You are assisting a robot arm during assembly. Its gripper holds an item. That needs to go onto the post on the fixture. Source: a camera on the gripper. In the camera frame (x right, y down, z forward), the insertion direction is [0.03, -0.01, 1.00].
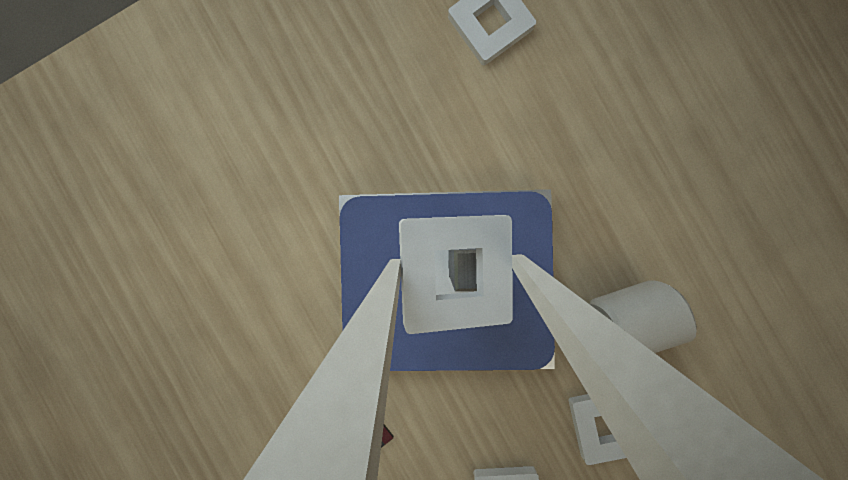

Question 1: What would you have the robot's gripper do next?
Tilt the item's back end 13° left and 4° up in the image, pivoting on its leading end. Move the item 8 mm right and 1 mm down in the image. Then guide it straight on.
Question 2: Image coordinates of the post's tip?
(475, 270)
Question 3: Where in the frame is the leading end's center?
(454, 270)
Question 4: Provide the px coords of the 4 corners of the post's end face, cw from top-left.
(457, 253), (493, 252), (493, 288), (458, 288)
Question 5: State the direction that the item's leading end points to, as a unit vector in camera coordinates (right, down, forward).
[-0.19, -0.09, 0.98]
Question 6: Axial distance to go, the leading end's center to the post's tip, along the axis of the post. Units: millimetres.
Unclear from nearly end-on: roughly 0 to 12 mm. A look from the side would help.
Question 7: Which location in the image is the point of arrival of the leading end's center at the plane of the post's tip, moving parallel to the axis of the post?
(452, 268)
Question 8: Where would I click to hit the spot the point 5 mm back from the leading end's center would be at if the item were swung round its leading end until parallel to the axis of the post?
(455, 272)
